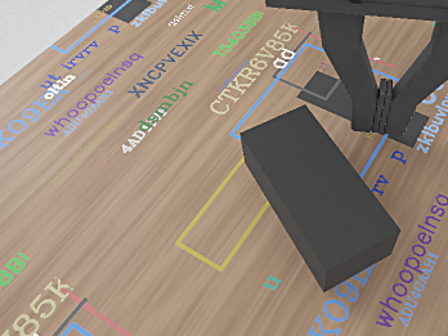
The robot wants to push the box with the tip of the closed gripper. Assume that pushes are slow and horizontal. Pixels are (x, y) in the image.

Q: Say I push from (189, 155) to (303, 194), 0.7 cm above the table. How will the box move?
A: It slides, and turns clockwise by about 30° (seen from above).
